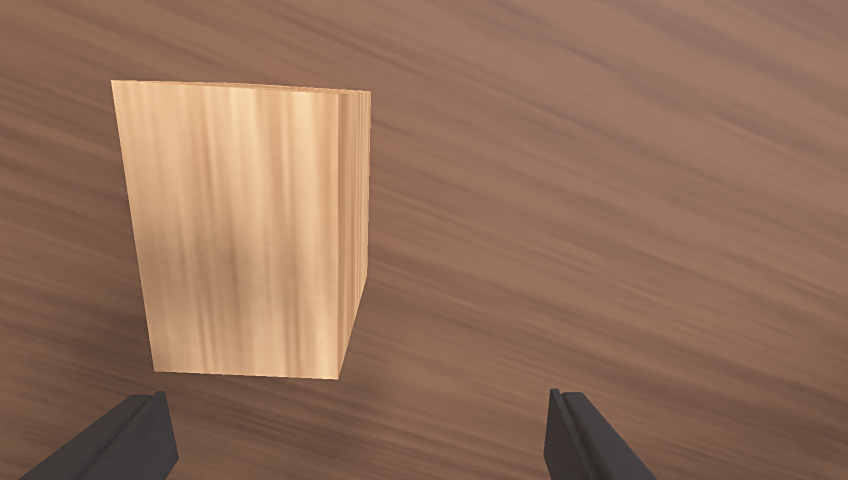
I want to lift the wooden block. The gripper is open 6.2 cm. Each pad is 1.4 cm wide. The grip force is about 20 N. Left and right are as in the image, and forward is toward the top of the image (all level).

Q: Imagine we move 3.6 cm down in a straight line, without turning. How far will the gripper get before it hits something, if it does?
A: About 2.5 cm
